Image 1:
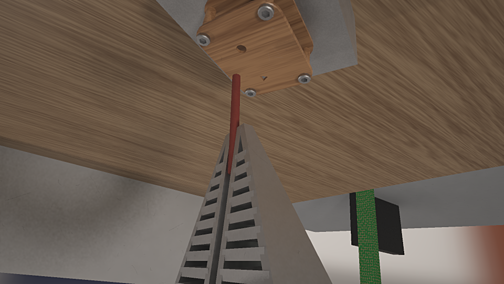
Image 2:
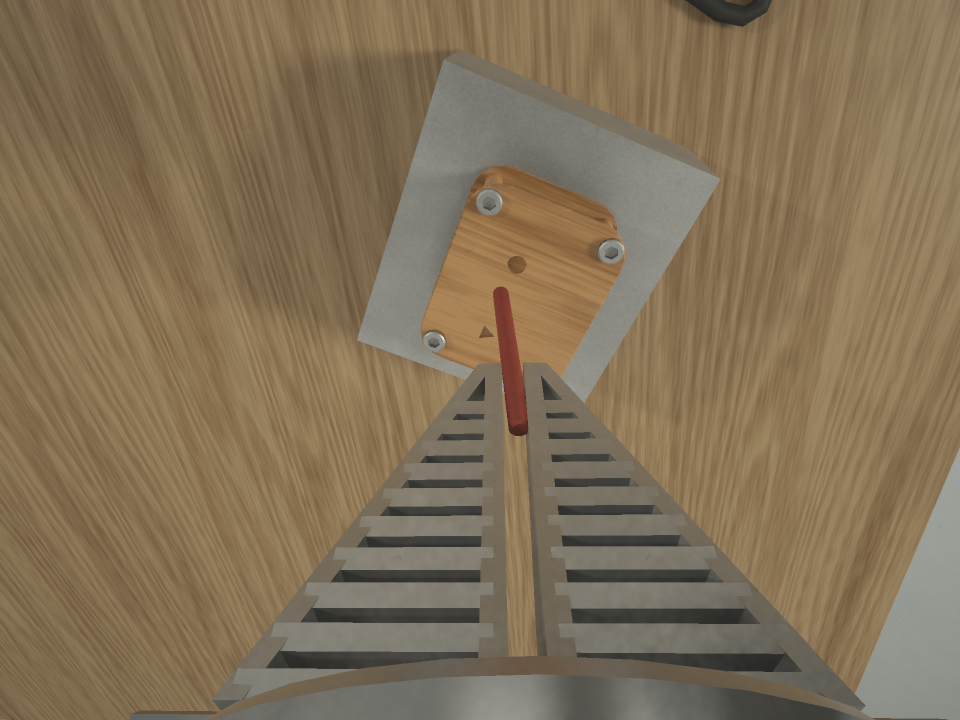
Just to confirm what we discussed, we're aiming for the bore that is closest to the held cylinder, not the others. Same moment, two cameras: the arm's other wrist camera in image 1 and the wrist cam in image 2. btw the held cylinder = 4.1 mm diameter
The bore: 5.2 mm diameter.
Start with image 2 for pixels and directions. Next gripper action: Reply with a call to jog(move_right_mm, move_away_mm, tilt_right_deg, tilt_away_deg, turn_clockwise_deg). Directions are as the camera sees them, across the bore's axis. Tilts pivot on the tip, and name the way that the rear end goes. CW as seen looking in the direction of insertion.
jog(3.5, -2.3, -7, -3, 0)
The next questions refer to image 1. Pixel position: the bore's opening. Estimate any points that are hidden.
x=241, y=49
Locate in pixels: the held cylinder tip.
x=236, y=75
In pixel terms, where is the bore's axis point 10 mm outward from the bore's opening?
x=238, y=64
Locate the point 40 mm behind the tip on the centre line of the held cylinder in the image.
x=233, y=148
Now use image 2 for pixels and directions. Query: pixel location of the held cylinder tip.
x=500, y=292
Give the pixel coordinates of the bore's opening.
x=516, y=264
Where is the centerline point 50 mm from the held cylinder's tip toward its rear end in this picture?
x=519, y=425
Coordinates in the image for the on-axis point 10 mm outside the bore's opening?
x=515, y=279
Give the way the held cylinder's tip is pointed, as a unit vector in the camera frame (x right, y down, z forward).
[-0.03, -0.58, 0.82]
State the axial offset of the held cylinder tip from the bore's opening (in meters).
0.0135 m
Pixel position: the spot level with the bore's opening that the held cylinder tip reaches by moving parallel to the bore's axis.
x=503, y=271
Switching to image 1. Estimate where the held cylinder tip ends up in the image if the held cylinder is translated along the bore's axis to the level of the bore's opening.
x=240, y=55
